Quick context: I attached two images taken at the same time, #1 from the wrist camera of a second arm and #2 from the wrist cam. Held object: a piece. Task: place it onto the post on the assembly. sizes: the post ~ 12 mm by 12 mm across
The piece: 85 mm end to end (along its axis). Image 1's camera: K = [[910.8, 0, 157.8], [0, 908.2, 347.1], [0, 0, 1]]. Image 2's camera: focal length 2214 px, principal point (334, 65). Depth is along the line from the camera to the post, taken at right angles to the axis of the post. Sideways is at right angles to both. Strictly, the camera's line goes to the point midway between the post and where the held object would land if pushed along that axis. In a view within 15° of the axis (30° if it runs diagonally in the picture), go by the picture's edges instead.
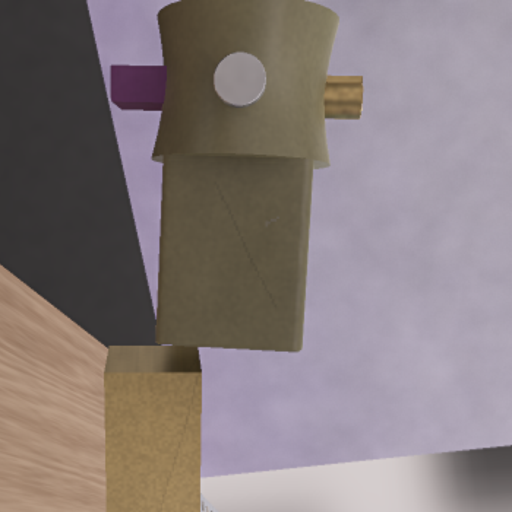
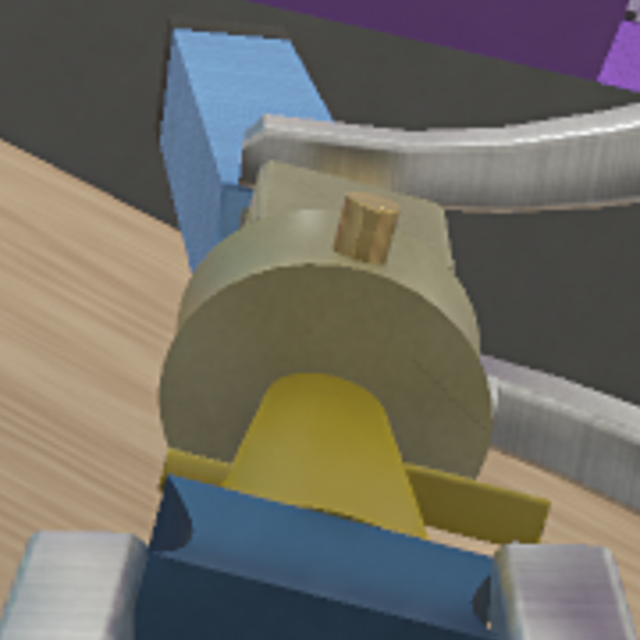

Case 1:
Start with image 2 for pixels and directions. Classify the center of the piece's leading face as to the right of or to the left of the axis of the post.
Right

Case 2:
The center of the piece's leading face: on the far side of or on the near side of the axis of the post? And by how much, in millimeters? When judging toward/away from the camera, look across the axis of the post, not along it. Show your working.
Image 2: leading end at (331, 270), post at (327, 364)
Image 1: leading end at (231, 340), post at (153, 358)
Let g be the gap along the axis, d the offset away from image 2's camera, and s the offset to the right in image 2
s ≈ 3.6 mm
In image 2 it looks -8.0 mm out along the axis: 0.38 g + 0.92 d - 0.02 s = -8.0
In image 1 it looks 2.3 mm out along the axis: 0.96 g - 0.13 d - 0.25 s = 2.3
Solving: g = 2.1 mm, d = -9.5 mm
Answer: Near side, 9.5 mm

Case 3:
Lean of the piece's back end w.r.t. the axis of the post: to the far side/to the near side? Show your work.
Leading end at (331, 270)
50 mm back along its center line: (324, 454)
If it were straight, that would be at (426, 492)
The difference has a component of 69.6 px to the near side
At about 12.87 px/mm, that's 69.6 / 12.87 = 5.4 mm
Its back end leans asin(5.4 / 50) = 6° that way, so its leading end points to the far side
Answer: Near side

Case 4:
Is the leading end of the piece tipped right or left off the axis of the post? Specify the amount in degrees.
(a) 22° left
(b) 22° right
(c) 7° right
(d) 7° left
c

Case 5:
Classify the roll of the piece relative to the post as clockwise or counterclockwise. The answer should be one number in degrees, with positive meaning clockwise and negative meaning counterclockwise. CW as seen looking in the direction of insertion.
+7

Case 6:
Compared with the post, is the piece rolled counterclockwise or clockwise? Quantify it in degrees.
Clockwise, 7°

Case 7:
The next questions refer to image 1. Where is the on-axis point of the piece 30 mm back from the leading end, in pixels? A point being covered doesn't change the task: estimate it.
(243, 103)

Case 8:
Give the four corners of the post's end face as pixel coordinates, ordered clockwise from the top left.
(109, 345), (197, 345), (202, 372), (103, 372)

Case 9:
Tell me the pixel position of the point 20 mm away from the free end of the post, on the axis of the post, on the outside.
(153, 202)

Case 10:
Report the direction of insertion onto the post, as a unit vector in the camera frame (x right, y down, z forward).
[0.00, 0.96, 0.27]

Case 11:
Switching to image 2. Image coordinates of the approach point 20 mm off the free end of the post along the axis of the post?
(358, 447)

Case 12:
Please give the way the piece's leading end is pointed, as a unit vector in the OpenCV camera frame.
[0.01, -0.17, 0.99]

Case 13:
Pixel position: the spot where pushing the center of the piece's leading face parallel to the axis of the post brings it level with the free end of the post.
(328, 263)

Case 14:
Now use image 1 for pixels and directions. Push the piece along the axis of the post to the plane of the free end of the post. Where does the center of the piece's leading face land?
(230, 355)
